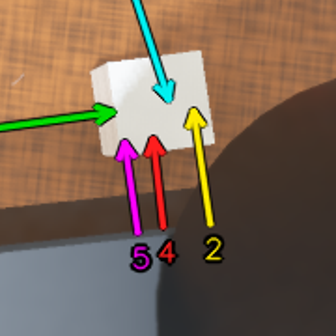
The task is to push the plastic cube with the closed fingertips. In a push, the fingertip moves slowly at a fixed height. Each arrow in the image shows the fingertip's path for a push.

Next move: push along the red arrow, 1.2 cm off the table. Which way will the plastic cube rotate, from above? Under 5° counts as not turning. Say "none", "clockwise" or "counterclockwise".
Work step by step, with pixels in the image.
The push goes from (163, 227) to (153, 138).
In the image, it goes mostly up.
The center of mass is at (149, 105).
The push's line passes through the center of mass.
Pushing up, through the center of mass, slides it with almost no turn.
Answer: none
